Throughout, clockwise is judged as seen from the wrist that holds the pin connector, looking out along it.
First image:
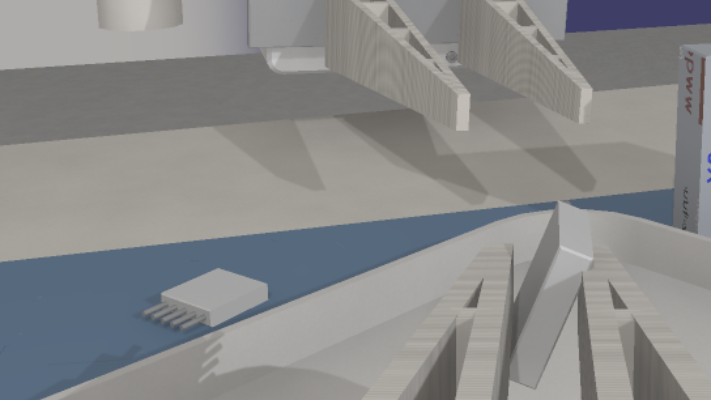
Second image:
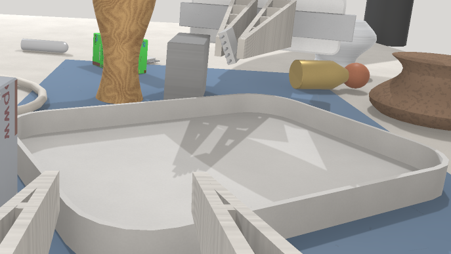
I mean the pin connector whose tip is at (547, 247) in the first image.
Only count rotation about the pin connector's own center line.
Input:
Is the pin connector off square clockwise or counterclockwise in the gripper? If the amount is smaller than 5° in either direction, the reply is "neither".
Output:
clockwise
